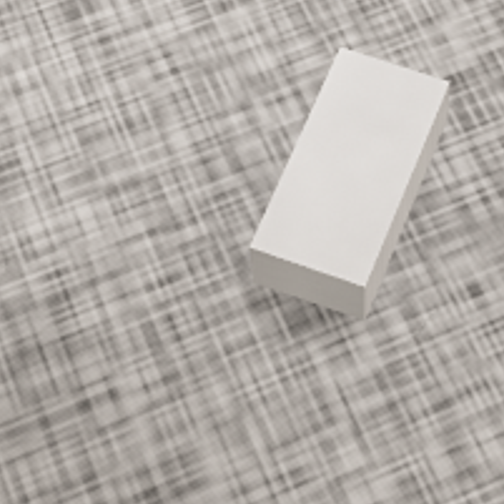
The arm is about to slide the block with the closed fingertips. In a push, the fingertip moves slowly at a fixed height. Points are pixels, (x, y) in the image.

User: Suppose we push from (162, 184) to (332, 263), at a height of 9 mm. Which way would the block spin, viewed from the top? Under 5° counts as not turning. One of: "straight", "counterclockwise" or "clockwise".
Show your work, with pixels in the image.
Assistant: In the image, it goes mostly right.
The center of mass is at (352, 181).
The push's line passes below the center of mass.
Pushing right, below the center of mass, turns it counterclockwise.
Answer: counterclockwise
